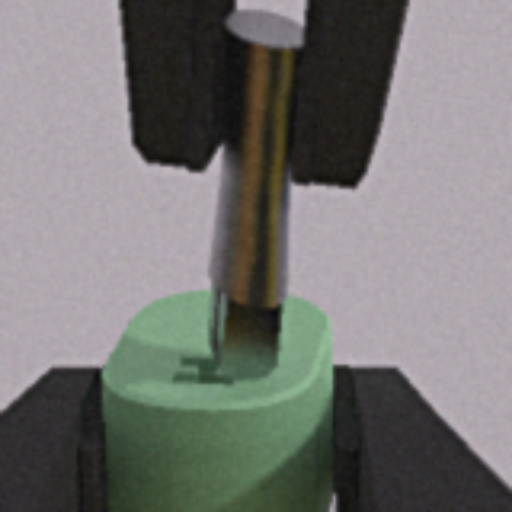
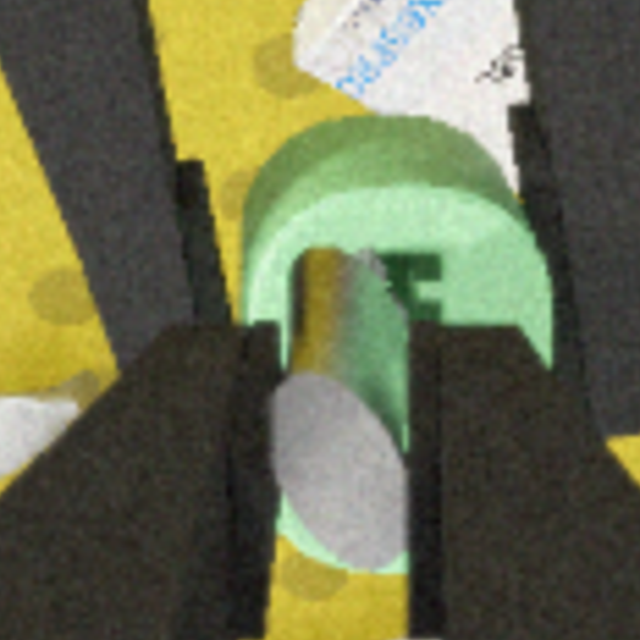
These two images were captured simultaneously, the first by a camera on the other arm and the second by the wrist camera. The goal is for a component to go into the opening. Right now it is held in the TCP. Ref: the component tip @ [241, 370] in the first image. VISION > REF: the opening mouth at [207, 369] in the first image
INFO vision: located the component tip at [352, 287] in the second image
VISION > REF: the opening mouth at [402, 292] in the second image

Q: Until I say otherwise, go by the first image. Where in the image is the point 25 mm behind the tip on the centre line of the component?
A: [264, 65]

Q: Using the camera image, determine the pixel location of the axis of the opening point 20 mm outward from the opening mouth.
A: [200, 128]

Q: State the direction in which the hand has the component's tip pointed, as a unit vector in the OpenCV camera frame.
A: [-0.07, 0.96, 0.27]

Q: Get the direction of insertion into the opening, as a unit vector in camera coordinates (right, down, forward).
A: [0.02, 0.97, 0.25]

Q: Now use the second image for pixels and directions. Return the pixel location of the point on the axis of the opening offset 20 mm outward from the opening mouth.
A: [436, 419]

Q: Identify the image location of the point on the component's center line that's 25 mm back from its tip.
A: [341, 449]

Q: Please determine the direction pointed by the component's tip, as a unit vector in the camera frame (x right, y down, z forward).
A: [0.04, -0.18, 0.98]

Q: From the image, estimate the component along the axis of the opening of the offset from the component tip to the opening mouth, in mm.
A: 0 mm

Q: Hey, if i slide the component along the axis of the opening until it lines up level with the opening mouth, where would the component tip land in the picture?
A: [352, 285]

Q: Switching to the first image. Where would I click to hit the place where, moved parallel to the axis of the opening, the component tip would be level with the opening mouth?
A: [241, 374]

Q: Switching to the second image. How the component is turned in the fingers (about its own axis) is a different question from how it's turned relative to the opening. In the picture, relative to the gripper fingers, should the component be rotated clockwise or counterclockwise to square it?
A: It should be rotated clockwise.

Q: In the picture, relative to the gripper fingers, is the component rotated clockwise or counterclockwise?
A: It's rotated counterclockwise.

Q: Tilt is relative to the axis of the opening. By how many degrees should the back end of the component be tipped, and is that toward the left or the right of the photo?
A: 5°, toward the right.

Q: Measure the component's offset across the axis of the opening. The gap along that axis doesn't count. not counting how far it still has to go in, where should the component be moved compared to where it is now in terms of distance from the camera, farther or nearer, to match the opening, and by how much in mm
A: farther, 1 mm

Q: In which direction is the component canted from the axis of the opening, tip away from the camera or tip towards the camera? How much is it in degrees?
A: away, 1°

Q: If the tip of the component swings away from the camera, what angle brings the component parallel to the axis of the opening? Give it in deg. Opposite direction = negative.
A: -1

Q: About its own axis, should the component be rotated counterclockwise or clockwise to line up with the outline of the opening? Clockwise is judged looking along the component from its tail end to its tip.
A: clockwise

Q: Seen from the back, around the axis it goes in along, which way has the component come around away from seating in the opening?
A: Counterclockwise

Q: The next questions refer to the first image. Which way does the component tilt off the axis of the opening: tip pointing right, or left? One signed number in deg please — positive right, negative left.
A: -5

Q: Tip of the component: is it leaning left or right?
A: Left.

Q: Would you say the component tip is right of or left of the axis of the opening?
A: right

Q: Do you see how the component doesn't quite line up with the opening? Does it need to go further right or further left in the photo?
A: It needs to go further left.
